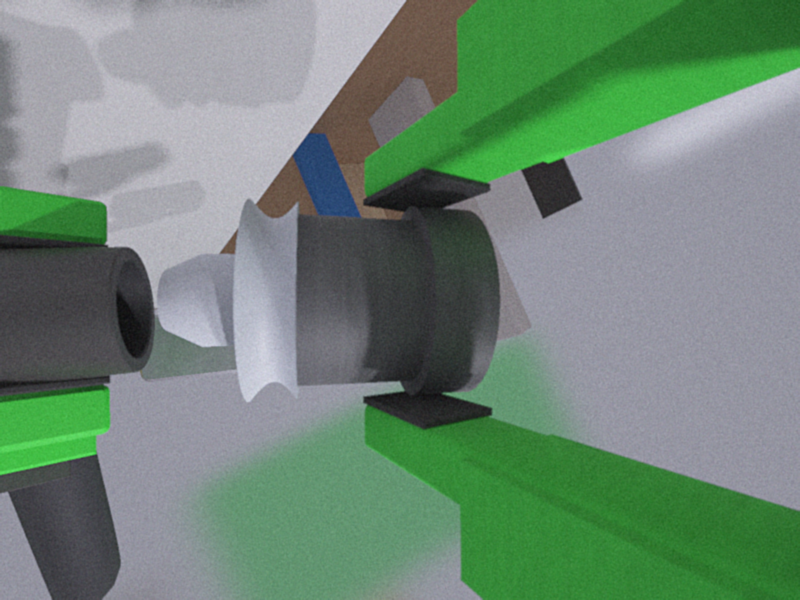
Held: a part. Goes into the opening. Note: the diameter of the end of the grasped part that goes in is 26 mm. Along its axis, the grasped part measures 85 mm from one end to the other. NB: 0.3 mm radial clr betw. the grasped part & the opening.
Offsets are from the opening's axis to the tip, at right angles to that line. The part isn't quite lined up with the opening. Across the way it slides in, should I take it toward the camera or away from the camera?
away

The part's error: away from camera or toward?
Toward the camera.

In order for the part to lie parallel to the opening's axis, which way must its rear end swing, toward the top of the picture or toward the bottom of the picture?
Up

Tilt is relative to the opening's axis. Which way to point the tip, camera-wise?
Toward the camera.

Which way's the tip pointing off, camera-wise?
Away from the camera.

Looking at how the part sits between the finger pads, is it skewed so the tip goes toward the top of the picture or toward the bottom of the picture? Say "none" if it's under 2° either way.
none

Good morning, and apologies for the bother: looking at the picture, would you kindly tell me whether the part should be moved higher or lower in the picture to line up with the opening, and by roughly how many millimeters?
Lower, by 2.1 mm

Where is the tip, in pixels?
[168, 299]

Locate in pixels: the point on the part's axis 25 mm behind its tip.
[264, 300]

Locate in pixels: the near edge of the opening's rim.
[117, 311]

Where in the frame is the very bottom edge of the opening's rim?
[140, 356]

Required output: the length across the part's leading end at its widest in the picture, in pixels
62

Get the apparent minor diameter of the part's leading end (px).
22

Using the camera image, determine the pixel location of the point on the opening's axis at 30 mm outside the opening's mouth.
[252, 301]

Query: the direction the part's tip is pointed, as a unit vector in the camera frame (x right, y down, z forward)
[-0.97, 0.00, -0.23]

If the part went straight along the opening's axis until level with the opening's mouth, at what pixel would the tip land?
[131, 302]

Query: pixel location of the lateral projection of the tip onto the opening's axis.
[172, 306]
